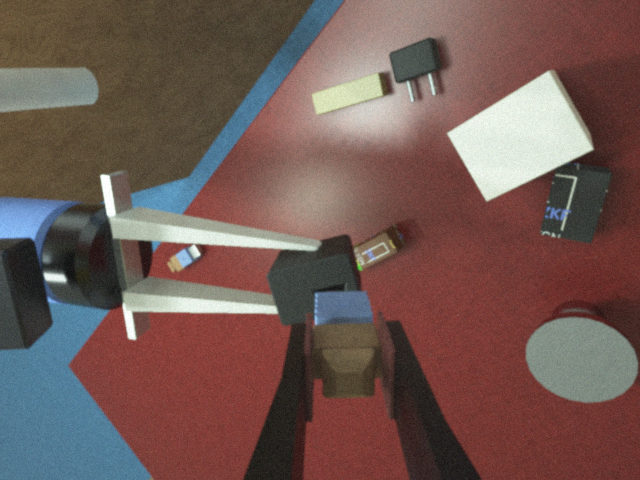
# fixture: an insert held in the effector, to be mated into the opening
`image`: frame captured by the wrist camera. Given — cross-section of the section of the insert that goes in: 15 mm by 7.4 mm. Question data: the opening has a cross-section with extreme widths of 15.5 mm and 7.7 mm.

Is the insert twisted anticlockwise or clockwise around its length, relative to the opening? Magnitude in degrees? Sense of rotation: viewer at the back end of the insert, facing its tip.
Clockwise, 14°
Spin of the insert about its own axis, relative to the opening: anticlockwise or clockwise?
Clockwise
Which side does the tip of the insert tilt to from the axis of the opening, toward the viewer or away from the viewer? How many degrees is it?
Away, 1°
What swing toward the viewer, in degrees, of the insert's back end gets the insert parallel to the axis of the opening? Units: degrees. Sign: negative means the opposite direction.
-1
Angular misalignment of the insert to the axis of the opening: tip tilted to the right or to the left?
Left
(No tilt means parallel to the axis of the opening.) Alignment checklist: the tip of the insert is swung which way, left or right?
left
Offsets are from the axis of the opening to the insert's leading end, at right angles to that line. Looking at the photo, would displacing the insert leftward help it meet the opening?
Yes
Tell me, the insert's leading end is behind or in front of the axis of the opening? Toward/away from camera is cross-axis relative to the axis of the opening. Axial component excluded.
In front
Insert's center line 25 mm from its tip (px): (343,324)
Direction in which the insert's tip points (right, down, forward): [0.01, -0.24, 0.97]
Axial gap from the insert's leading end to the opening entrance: 18 mm
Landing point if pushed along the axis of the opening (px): (341,284)
